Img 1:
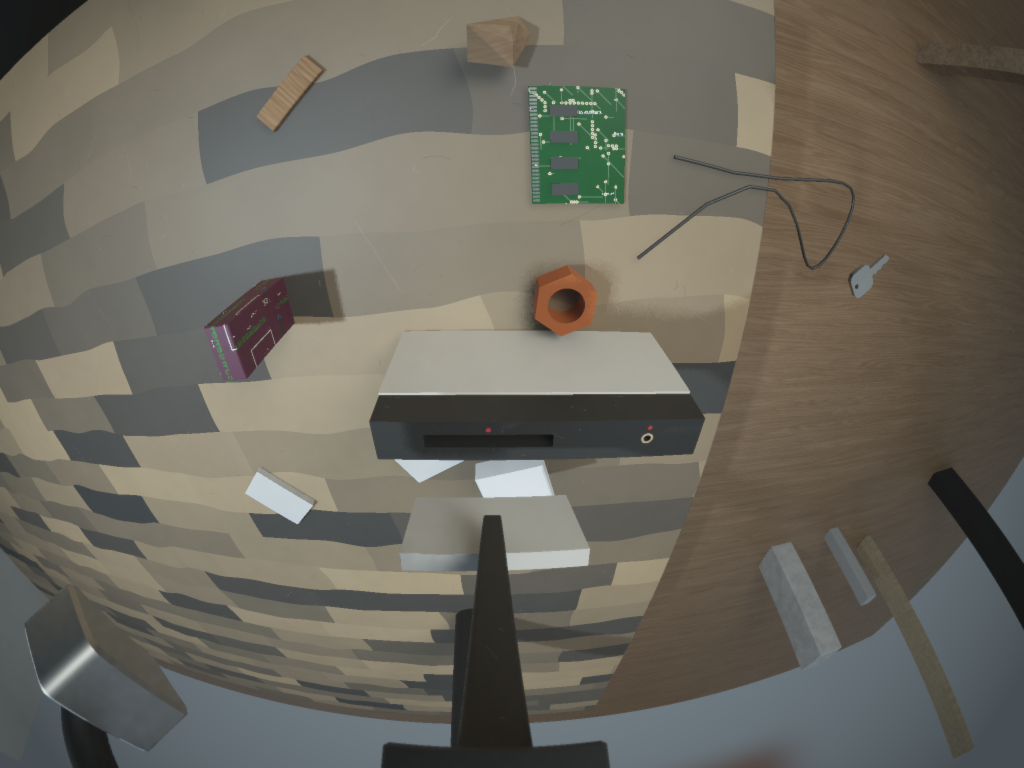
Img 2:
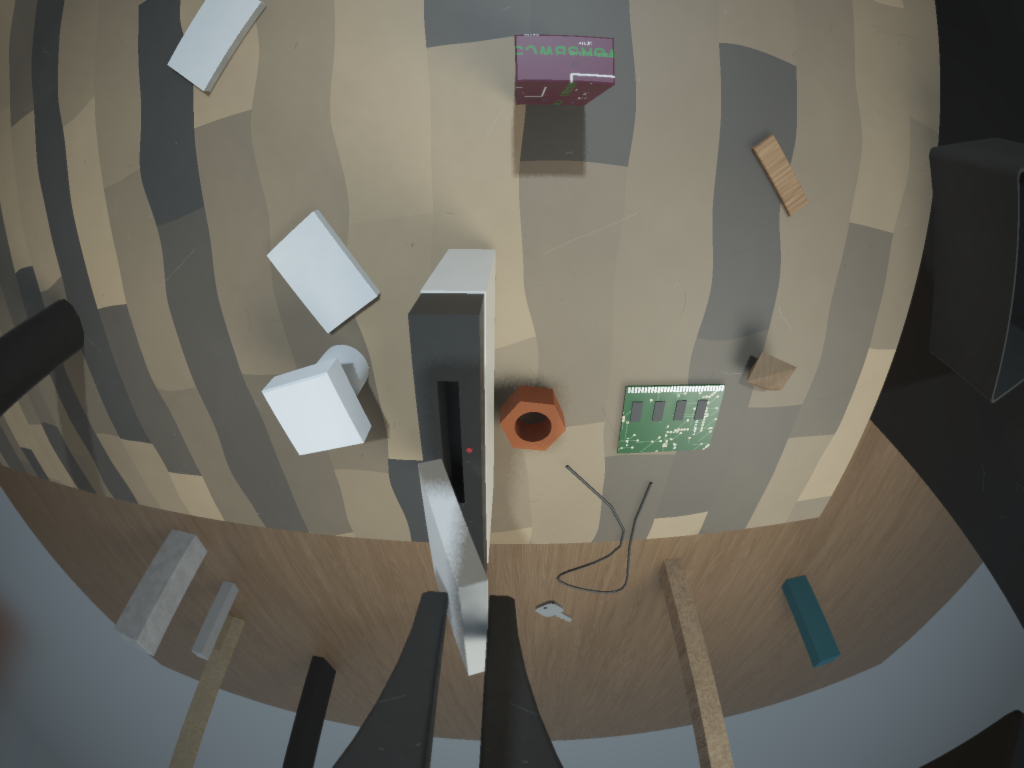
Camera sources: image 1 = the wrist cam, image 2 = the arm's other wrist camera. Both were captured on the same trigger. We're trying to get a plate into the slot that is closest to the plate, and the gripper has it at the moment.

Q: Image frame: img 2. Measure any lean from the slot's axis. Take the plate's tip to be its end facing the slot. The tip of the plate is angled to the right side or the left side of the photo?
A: It is angled to the left side.

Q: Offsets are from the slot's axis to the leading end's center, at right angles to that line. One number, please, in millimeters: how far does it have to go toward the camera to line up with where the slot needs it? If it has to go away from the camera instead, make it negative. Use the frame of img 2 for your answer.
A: +1.3 mm

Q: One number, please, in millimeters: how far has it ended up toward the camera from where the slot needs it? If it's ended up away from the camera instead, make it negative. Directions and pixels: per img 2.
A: -1.3 mm

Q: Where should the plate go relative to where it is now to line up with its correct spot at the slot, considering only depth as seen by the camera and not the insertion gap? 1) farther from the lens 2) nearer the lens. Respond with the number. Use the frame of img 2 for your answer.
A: 2
